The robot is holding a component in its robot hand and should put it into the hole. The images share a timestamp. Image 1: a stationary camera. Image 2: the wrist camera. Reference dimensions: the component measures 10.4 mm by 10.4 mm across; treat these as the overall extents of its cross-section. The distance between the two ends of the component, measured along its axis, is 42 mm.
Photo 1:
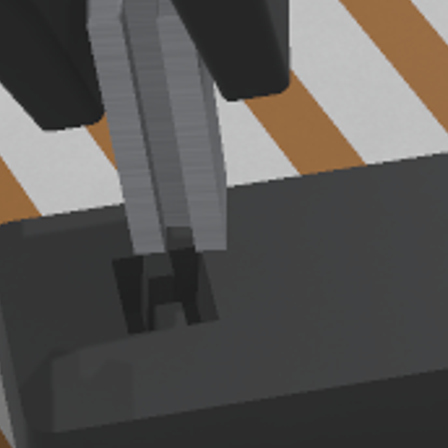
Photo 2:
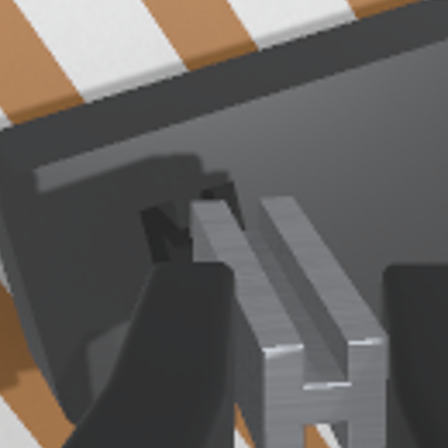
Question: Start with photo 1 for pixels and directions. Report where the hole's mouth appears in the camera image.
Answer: (164, 289)

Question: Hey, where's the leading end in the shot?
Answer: (181, 214)

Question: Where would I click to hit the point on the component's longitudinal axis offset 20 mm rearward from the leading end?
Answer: (162, 110)

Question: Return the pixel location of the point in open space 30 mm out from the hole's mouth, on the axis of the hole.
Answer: (172, 132)

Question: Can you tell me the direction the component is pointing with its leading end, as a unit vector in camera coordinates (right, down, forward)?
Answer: [0.16, 0.47, 0.87]

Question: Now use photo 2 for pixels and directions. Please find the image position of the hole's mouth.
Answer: (198, 241)

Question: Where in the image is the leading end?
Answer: (242, 247)

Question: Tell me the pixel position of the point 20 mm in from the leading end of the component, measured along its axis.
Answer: (277, 312)

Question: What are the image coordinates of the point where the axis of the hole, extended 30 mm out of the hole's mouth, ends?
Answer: (283, 324)

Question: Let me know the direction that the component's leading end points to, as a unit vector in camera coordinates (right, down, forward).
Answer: [-0.18, -0.33, 0.93]

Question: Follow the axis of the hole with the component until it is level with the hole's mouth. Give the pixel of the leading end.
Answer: (211, 219)

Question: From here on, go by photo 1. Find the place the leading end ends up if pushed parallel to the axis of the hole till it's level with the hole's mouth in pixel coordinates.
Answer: (177, 273)

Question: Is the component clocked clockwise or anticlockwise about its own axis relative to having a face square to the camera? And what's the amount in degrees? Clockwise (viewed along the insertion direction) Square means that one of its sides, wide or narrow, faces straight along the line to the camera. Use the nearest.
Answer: 9 degrees clockwise

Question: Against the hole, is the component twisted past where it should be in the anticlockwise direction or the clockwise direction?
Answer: clockwise

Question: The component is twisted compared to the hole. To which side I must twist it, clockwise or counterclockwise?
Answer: Counterclockwise

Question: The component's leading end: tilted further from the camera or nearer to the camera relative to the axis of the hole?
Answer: further

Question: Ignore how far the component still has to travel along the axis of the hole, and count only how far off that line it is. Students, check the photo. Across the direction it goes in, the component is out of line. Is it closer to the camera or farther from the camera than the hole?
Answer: Farther

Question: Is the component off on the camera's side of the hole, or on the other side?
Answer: the other side

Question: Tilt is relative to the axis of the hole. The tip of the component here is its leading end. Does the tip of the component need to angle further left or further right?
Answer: Further left

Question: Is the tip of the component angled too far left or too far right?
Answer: Too far right

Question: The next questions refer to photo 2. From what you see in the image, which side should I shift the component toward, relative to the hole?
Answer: The left

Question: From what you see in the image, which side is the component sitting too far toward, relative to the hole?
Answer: The right
